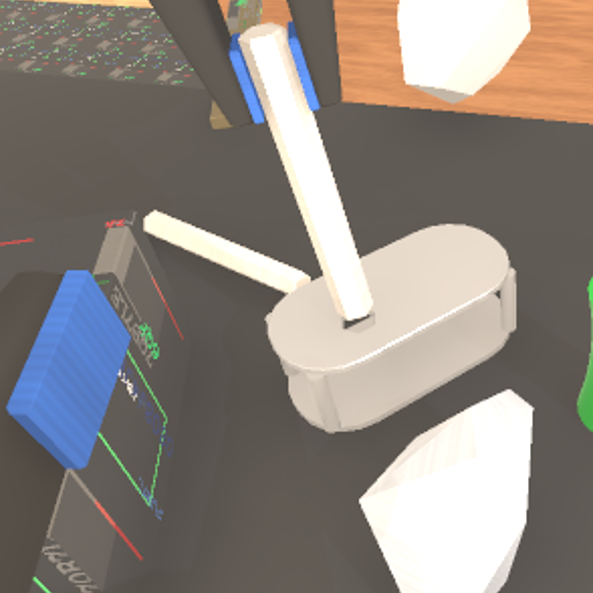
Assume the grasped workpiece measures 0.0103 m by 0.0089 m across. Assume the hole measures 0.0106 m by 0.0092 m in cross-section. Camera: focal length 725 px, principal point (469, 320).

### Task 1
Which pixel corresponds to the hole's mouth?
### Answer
(358, 319)
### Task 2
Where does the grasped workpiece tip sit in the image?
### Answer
(356, 309)
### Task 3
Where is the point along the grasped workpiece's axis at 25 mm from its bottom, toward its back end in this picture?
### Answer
(331, 239)
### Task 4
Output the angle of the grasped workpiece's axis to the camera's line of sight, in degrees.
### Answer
51
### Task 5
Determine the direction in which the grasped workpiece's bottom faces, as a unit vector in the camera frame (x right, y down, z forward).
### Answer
[0.15, 0.73, 0.67]
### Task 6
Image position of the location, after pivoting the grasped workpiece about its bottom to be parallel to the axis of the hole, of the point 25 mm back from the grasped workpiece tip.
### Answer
(339, 240)
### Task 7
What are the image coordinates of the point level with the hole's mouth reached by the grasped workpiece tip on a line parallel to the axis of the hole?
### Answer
(358, 319)
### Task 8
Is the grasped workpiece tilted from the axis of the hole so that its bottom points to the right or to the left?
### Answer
Right
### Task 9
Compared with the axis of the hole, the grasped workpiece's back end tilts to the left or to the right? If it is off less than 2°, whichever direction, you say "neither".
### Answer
Left
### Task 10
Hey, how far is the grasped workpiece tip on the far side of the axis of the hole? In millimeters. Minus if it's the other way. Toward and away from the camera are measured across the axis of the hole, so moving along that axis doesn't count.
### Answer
0.0
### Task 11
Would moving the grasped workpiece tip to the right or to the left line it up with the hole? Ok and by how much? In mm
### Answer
0.0 mm
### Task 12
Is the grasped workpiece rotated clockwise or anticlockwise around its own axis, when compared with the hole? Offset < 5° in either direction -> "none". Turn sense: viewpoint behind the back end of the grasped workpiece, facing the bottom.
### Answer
Clockwise
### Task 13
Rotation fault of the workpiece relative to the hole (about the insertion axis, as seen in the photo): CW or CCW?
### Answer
CW
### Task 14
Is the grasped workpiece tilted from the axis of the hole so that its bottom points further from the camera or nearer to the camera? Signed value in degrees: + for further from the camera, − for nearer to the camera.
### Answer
-4
